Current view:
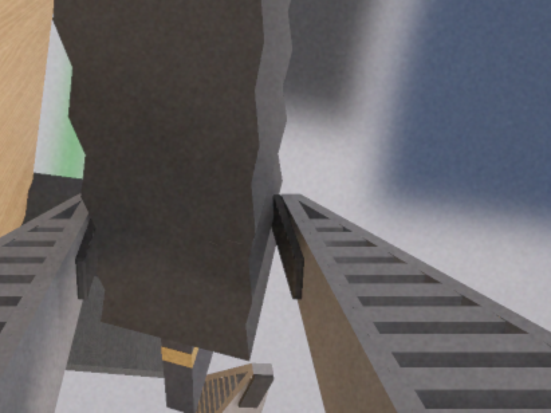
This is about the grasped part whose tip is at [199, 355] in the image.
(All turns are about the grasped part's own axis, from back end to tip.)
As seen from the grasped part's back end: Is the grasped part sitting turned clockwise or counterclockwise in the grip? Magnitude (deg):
17° clockwise
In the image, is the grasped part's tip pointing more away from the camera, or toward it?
Away
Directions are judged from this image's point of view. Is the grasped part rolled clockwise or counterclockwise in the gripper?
Clockwise
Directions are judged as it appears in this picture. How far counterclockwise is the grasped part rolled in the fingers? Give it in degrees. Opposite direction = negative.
-17
